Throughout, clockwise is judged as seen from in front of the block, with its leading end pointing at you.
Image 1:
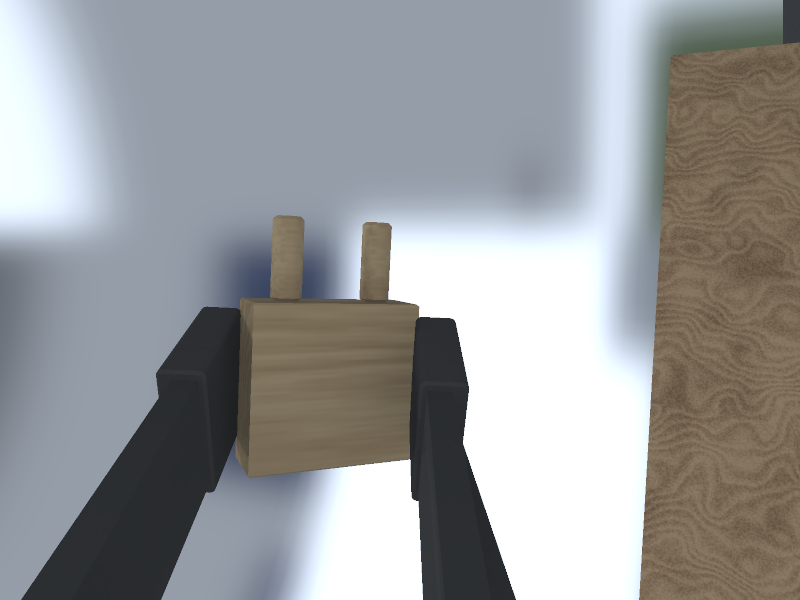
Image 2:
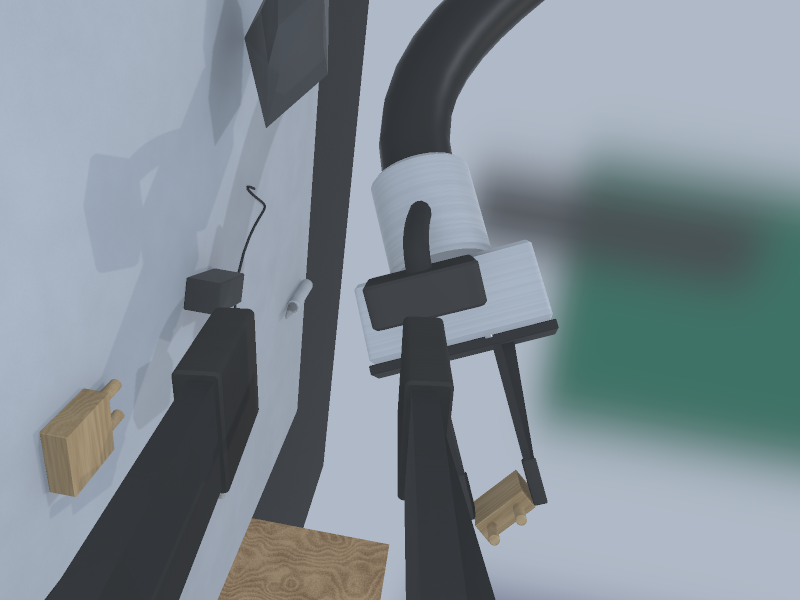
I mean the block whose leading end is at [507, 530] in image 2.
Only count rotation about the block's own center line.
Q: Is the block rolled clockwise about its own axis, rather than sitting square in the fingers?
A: No
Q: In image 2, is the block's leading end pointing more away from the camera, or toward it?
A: Toward
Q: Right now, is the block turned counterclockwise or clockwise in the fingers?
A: Counterclockwise
